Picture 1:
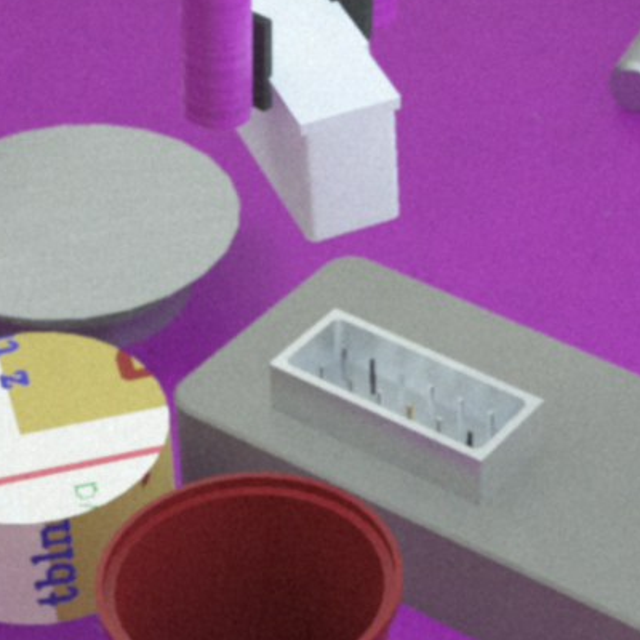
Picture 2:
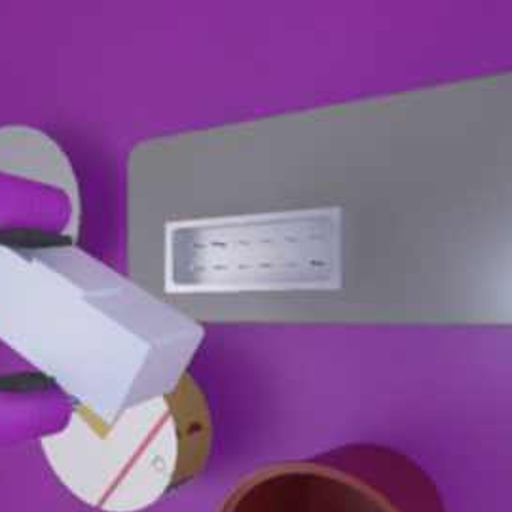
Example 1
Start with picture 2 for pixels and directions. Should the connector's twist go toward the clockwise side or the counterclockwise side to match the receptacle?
counterclockwise
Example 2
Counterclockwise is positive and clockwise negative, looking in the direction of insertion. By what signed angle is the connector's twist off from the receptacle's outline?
-31°
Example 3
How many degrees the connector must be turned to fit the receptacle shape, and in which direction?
31° counterclockwise
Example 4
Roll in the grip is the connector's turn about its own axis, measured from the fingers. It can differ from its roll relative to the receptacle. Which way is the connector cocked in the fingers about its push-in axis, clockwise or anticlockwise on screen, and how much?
clockwise, 31°
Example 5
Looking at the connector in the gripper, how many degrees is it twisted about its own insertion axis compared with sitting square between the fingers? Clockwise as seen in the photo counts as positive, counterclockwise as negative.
31°
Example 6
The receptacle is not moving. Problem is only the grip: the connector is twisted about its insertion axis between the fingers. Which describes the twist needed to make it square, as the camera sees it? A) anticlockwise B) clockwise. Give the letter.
A
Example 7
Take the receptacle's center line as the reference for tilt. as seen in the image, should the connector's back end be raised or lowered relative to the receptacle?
it should be raised.
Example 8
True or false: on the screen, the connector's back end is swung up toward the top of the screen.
False
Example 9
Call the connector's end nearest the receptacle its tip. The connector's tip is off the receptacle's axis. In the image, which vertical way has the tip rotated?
Up
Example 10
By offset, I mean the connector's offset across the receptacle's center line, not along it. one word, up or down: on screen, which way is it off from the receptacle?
down
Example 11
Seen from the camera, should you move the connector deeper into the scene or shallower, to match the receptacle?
Shallower
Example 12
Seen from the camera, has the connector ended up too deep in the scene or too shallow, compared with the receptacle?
Too deep
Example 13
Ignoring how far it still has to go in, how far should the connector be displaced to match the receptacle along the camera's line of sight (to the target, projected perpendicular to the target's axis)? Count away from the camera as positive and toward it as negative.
-8.0 mm
